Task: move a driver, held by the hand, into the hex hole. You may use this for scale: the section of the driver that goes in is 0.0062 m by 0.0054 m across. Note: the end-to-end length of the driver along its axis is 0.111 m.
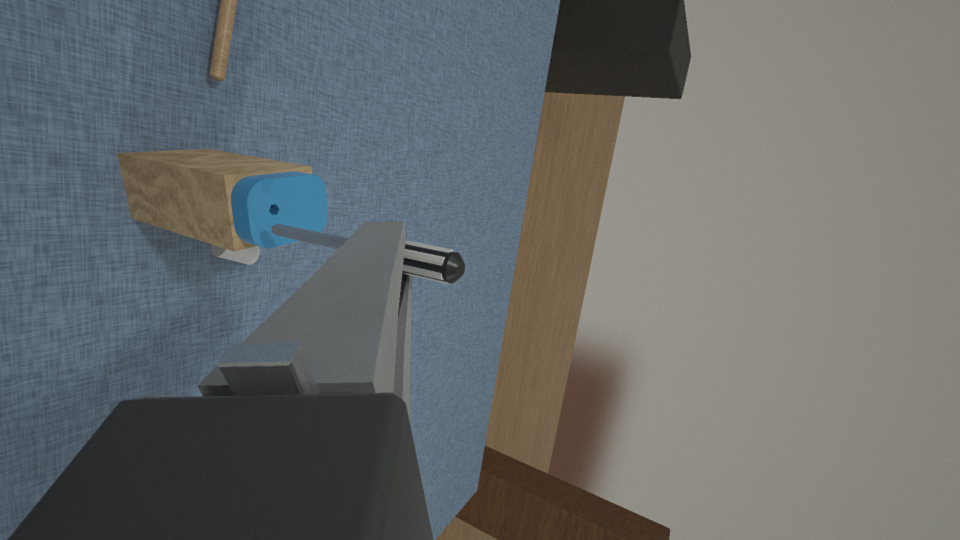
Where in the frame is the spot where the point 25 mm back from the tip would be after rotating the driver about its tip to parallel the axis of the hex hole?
(310, 238)

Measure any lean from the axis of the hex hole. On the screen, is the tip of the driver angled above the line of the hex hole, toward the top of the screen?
No

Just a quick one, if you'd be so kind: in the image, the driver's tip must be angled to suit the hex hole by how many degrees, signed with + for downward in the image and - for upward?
-2°

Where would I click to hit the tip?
(275, 229)

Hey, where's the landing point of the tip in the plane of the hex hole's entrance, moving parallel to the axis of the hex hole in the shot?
(258, 224)

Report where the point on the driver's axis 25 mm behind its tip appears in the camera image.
(309, 236)

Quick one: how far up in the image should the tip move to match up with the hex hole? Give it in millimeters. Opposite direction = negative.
+9.8

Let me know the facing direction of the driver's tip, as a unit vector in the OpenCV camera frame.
[-0.87, -0.19, 0.45]

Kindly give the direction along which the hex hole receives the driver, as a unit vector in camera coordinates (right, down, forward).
[-0.87, -0.22, 0.43]

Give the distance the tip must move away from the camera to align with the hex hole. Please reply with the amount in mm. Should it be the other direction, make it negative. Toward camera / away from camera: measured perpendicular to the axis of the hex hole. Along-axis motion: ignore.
+7.1

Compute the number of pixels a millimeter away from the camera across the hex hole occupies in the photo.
1.6

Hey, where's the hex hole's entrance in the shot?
(274, 209)

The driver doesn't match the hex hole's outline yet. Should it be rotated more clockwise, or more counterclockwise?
It should be rotated more clockwise.

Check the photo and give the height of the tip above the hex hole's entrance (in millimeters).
13.2
